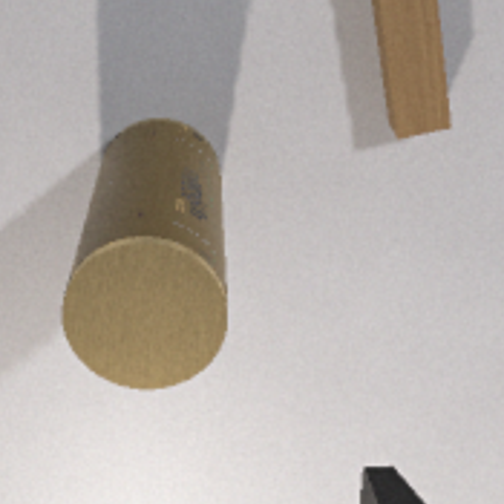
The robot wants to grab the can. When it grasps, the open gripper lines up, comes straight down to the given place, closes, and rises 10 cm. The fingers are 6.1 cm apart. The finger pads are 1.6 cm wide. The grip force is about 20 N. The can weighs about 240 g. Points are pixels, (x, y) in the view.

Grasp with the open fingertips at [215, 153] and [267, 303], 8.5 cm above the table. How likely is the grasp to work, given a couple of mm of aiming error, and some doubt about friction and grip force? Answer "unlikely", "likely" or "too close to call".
unlikely
